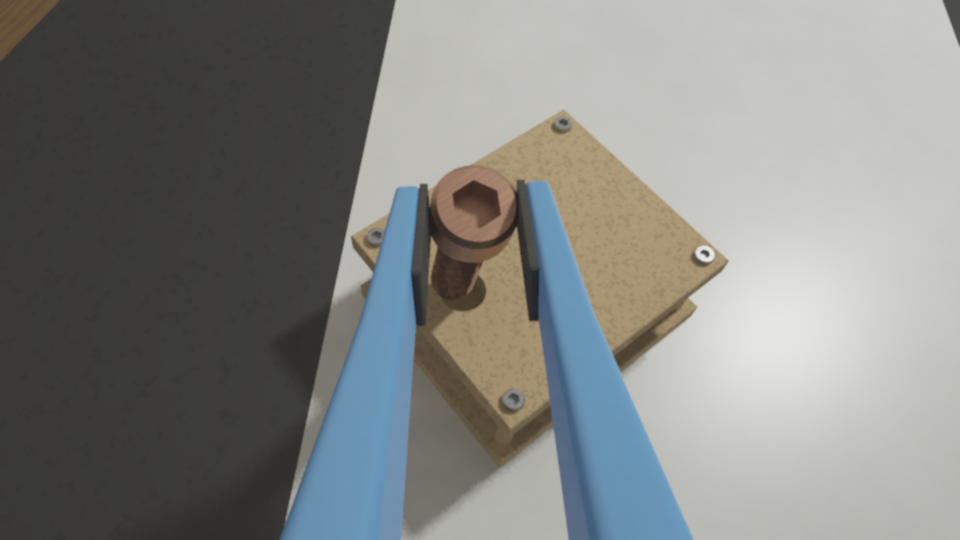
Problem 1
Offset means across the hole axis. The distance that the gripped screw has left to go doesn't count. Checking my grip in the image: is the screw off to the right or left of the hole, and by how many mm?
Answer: Left, 3.1 mm
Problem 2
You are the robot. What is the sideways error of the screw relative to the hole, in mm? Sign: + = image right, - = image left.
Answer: -3.1 mm
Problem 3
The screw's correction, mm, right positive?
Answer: 3.1 mm
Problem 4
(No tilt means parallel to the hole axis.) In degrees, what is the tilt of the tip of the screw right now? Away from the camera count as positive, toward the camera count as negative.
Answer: +12°
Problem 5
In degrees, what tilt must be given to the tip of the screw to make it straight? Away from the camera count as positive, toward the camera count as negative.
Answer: -12°
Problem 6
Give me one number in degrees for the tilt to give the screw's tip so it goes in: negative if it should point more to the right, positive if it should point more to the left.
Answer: -5°
